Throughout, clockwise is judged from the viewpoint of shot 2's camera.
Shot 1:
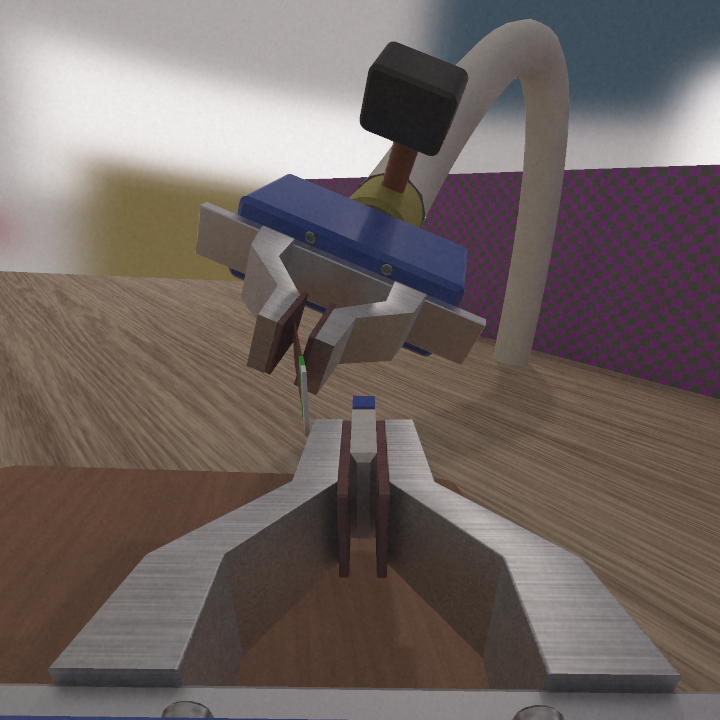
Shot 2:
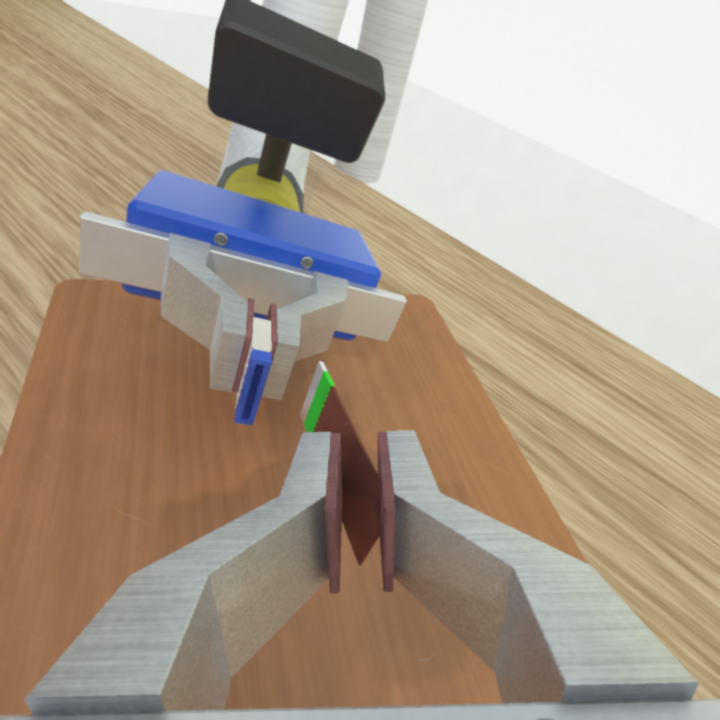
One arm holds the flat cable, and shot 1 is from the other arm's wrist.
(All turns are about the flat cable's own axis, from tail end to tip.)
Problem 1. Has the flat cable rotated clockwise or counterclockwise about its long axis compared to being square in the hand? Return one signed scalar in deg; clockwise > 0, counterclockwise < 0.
22
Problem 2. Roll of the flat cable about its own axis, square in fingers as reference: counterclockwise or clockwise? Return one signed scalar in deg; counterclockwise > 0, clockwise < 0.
-22
